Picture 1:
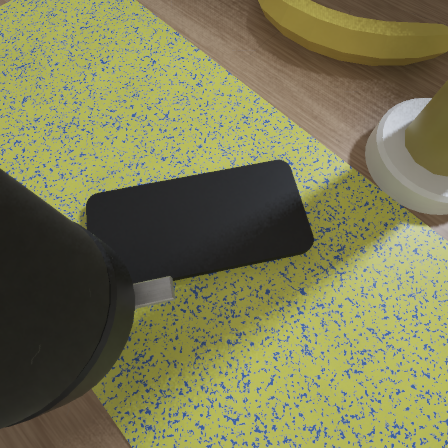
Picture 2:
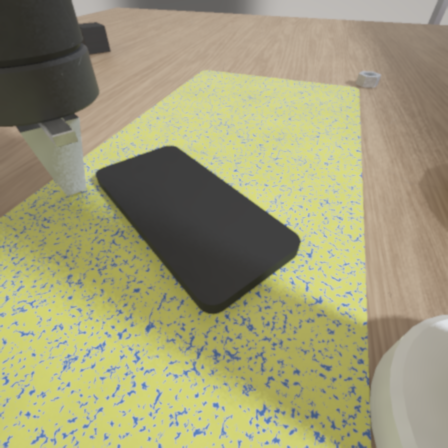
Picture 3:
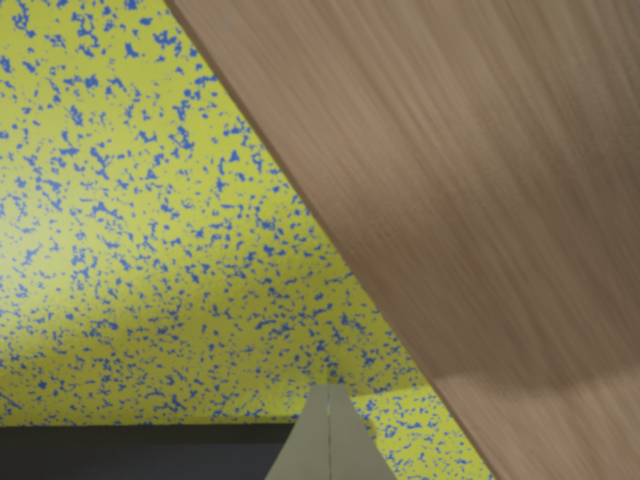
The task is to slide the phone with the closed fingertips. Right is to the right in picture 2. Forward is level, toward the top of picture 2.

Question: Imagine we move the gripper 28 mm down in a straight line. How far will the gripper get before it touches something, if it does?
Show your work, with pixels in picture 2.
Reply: Path of the gripper's tip: (75, 189) to (87, 218)
Height above the table: 5 mm to -24 mm
After 6 mm, a finger hits the table at (70, 198).
Answer: About 6 mm
